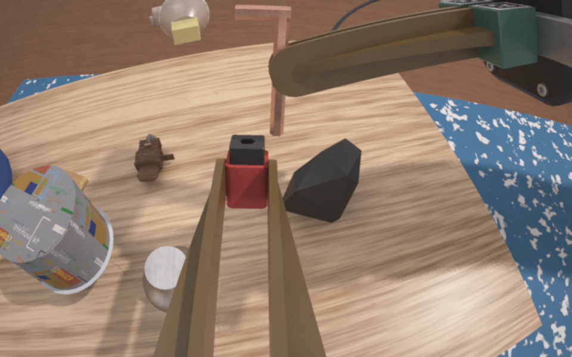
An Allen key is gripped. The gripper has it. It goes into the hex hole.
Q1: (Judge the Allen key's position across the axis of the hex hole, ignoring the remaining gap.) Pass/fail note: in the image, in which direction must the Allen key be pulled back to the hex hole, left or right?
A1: Left

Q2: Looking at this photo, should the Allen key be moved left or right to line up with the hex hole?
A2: It should be moved left.

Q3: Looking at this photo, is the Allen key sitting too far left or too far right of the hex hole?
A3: It's sitting too far right.
